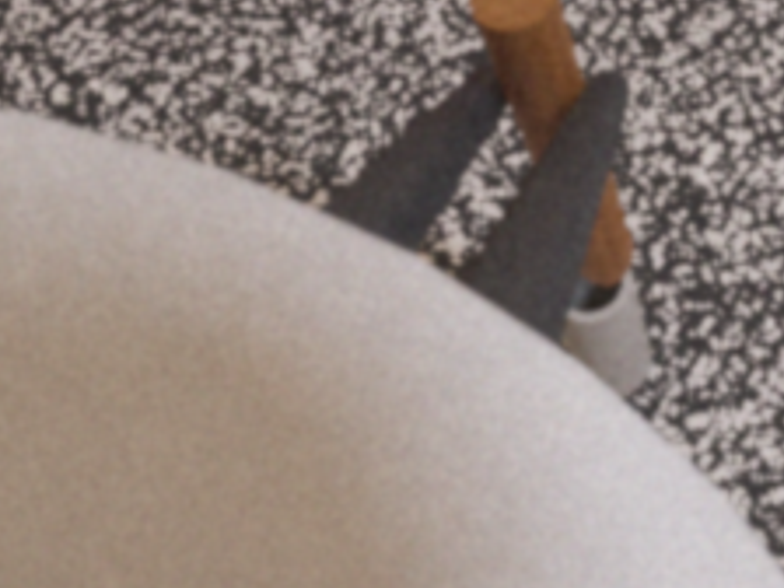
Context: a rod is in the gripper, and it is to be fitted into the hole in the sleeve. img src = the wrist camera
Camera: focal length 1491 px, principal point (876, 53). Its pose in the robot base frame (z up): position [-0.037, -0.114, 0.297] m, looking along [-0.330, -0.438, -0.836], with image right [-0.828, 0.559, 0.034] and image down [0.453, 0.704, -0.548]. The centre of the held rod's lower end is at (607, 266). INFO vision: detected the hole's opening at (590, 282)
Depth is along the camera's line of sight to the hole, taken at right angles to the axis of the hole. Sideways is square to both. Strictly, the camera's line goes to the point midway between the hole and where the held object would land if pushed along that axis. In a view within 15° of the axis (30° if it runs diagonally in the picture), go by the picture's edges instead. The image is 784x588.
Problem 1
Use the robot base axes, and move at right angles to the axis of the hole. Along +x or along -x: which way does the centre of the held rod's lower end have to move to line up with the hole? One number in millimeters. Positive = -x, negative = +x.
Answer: -2.4
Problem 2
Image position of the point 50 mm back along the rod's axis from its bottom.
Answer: (545, 87)
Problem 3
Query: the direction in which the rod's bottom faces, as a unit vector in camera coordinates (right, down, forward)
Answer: [-0.03, 0.50, 0.87]
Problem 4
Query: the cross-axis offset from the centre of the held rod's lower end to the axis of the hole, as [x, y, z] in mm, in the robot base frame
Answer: [2.4, -2.3, 0.0]
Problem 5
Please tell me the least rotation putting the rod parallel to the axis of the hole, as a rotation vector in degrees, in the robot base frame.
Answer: [3, -2, 0]
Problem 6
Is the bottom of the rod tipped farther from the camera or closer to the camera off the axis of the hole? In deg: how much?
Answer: farther, 3°
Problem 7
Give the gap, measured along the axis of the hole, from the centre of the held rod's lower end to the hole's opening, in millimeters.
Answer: 6.4 mm
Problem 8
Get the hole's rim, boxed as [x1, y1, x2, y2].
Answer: [556, 252, 623, 313]
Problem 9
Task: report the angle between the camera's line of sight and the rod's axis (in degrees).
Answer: 23°
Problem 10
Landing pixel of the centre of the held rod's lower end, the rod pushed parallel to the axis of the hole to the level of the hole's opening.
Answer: (613, 286)
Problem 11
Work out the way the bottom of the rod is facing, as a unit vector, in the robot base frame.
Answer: [-0.04, -0.04, -1.00]
